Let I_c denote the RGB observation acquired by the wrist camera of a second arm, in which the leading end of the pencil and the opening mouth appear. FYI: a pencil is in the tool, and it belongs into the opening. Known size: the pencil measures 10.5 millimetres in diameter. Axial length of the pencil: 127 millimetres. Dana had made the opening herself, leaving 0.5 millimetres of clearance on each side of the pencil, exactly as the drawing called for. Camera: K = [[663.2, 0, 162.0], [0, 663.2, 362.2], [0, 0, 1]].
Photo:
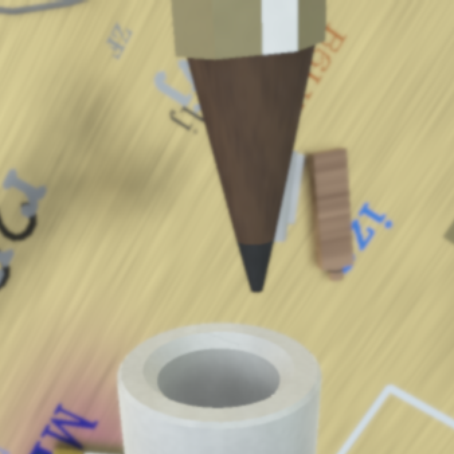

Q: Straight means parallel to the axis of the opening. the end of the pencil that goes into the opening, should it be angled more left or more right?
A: left
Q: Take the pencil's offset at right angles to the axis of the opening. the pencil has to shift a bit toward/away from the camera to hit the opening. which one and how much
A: away, 2.1 mm
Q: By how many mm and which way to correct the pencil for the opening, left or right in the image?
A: 3.4 mm left
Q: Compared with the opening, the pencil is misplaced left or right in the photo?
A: Right
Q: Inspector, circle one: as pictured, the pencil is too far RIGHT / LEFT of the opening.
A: Right
